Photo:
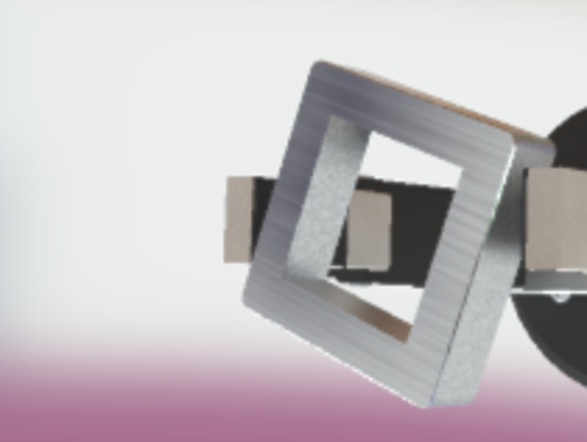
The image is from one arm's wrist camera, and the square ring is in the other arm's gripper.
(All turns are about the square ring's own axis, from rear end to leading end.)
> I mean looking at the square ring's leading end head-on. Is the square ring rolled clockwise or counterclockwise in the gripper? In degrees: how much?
20° clockwise
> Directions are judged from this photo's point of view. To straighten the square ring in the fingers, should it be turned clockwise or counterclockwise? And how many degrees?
20° counterclockwise
